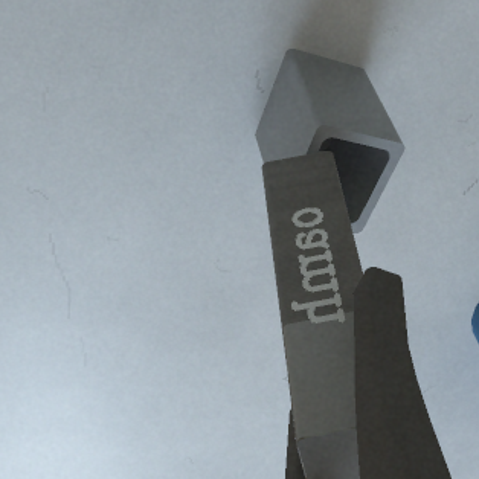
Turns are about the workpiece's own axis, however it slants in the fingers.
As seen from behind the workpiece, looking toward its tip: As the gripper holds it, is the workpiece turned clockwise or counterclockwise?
Counterclockwise

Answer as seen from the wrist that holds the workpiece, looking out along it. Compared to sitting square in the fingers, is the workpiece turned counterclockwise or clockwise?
Counterclockwise

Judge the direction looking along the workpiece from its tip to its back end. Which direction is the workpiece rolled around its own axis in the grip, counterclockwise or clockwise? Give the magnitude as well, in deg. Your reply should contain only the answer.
30° clockwise
